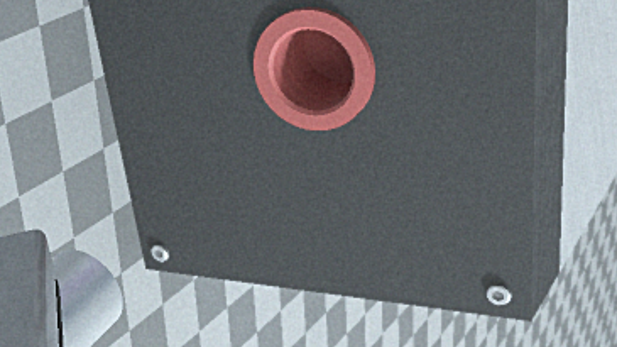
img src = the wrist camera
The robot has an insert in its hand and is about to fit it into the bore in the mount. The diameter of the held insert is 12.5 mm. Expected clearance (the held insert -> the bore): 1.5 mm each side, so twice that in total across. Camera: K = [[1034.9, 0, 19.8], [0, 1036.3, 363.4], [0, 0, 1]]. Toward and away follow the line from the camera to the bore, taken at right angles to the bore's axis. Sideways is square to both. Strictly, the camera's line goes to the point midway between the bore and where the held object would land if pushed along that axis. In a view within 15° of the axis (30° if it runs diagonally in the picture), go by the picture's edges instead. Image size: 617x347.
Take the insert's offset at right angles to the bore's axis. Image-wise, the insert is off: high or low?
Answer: Low
